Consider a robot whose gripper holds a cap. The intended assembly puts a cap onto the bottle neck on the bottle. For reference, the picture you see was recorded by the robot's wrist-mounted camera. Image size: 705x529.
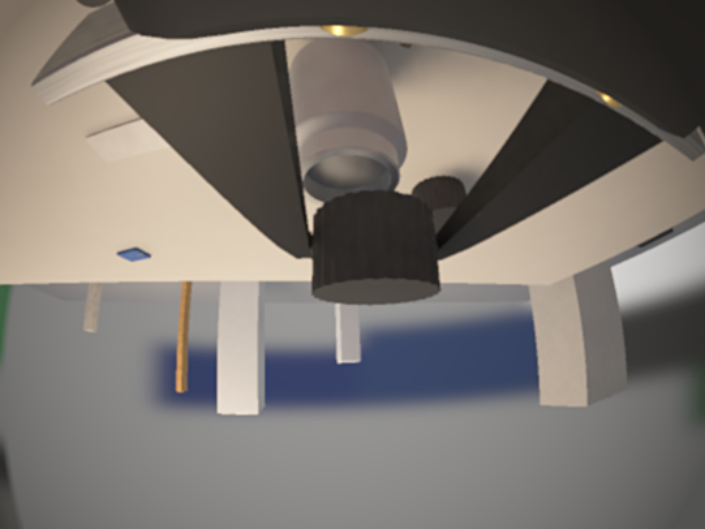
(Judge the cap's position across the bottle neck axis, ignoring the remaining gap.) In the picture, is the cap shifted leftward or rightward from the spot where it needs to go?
It's shifted rightward.
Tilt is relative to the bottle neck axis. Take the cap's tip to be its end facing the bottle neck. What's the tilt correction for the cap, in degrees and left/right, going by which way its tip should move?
1.9° left
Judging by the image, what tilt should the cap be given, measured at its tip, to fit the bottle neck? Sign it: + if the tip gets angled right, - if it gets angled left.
-1.9°
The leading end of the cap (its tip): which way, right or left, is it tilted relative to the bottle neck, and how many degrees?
Right, 1.9°
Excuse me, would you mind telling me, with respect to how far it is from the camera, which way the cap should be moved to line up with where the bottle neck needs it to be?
Nearer the camera
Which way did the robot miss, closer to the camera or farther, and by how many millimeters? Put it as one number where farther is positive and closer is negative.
+11 mm
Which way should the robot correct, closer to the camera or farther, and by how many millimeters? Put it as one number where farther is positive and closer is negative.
-11 mm
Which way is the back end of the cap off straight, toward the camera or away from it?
Away from the camera, by 2.8°.
